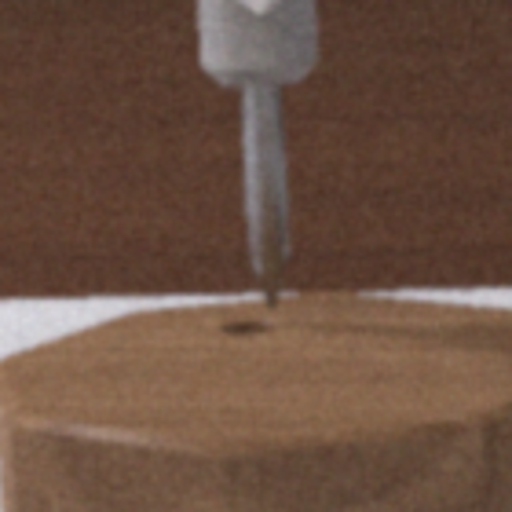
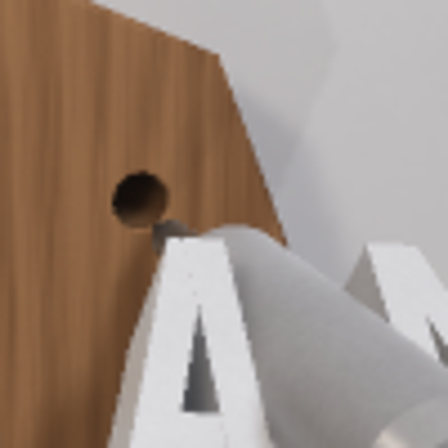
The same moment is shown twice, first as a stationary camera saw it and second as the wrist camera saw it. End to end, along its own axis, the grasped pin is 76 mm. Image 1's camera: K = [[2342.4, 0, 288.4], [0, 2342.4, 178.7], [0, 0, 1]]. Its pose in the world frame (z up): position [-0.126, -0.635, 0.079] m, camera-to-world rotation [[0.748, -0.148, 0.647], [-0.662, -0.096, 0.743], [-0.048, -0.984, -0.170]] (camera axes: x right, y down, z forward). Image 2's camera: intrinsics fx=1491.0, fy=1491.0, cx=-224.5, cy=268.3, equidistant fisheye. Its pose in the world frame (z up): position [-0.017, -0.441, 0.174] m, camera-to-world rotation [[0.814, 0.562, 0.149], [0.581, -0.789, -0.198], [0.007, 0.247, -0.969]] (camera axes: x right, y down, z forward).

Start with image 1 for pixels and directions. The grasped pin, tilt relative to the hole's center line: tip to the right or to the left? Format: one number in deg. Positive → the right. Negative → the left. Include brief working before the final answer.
Tip at [272, 309]
30 mm back along its center line: [258, 37]
If it were straight, that would be at [258, 37]
The difference has a component of 0.0 px to the left
At about 9.3 px/mm, that's 0.0 / 9.3 = 0.0 mm
Its back end leans asin(0.0 / 30) = 0° that way
=> 0
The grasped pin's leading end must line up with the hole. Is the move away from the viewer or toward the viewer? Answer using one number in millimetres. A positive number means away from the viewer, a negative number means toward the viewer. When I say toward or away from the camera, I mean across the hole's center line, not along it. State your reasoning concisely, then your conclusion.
Image 1: tip at [272, 309], hole at [249, 326]
Image 2: tip at [155, 226], hole at [141, 201]
Let g be the gap along the axis, d the offset away from image 1's camera, and s the offset to the right in image 1
s ≈ 2.6 mm
In image 1 it looks 1.8 mm out along the axis: 0.97 g + 0.23 d = 1.8
In image 2 it looks 1.0 mm across the axis (down is positive): -0.79 d + 0.61 s = 1.0
Solving: g = 1.7 mm, d = 0.7 mm
=> -0.7
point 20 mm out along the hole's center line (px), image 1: [240, 146]
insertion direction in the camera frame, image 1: [0.05, 0.98, 0.17]
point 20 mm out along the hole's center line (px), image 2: [191, 244]
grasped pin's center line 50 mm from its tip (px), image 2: [317, 371]
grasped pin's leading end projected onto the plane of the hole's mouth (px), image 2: [152, 222]
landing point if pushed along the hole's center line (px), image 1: [272, 323]
